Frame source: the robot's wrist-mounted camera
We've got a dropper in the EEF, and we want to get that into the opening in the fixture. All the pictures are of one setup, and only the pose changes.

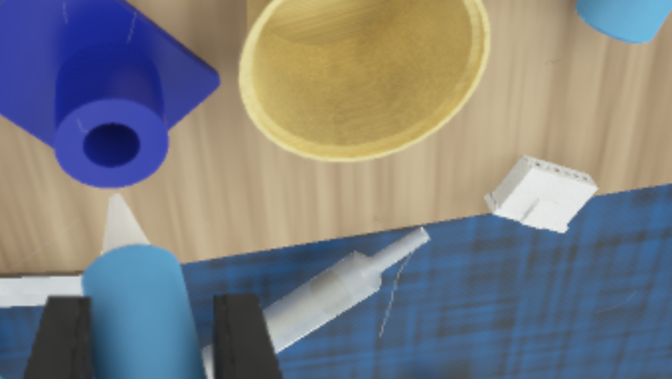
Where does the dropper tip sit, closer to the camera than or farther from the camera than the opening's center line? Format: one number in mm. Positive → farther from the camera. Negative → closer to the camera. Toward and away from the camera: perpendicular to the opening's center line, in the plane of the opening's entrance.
-5.0
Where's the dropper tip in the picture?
(115, 197)
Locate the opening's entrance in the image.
(111, 145)

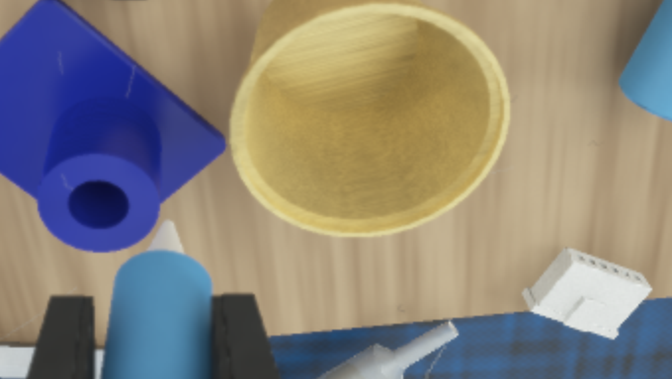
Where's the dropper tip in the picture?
(168, 224)
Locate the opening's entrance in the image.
(98, 205)

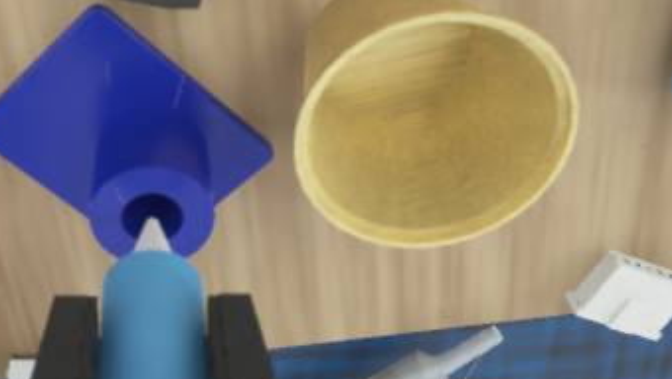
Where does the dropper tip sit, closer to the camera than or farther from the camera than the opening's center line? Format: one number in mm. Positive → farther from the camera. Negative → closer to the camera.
0.0
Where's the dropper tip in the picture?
(152, 222)
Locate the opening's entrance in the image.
(152, 218)

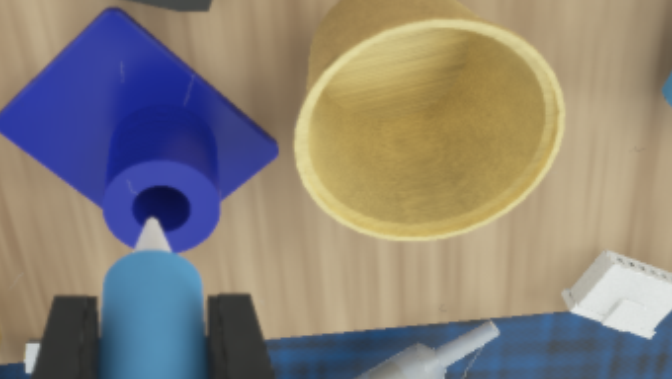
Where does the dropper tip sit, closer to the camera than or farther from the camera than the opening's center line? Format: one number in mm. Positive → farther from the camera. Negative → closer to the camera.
-4.7
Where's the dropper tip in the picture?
(152, 222)
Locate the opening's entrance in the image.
(161, 209)

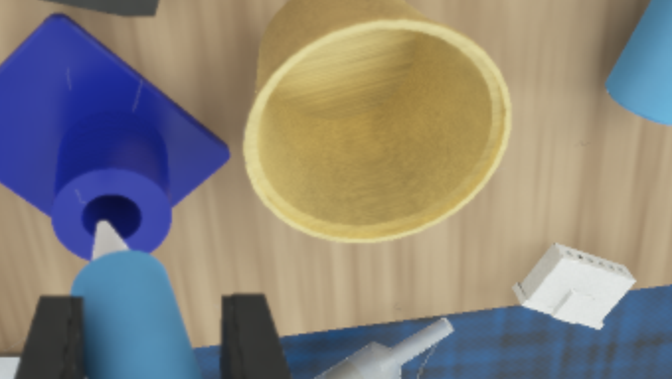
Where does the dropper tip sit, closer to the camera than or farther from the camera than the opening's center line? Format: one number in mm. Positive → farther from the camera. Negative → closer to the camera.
-4.2
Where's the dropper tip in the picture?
(102, 225)
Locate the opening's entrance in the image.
(111, 218)

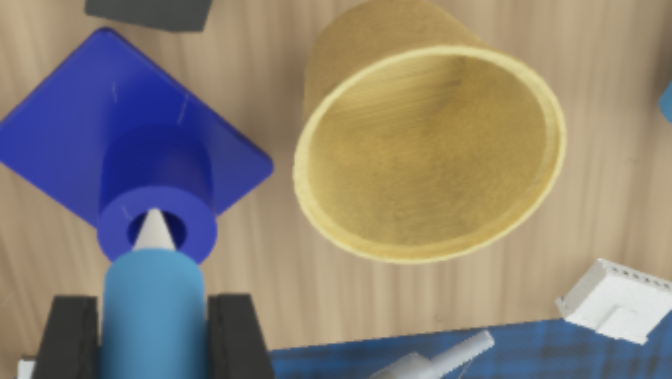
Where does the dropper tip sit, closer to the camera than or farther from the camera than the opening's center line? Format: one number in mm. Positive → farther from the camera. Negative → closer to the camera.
-9.4
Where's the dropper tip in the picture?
(154, 212)
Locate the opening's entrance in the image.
(157, 233)

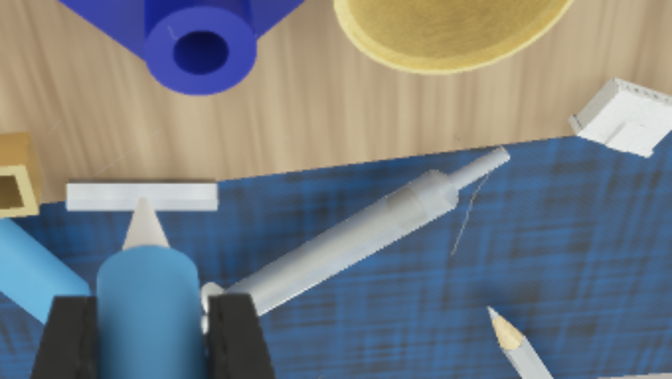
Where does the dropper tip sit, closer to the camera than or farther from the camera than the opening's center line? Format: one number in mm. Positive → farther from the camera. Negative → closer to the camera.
6.8
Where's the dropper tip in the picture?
(143, 201)
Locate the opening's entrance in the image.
(200, 53)

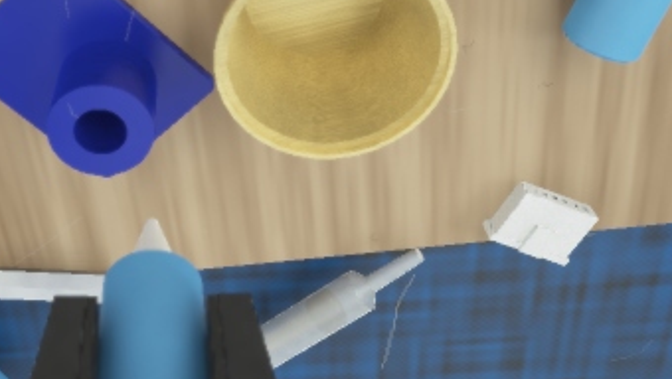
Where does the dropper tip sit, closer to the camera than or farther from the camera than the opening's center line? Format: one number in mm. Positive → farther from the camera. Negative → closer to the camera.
-1.9
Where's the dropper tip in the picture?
(152, 222)
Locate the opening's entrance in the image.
(100, 132)
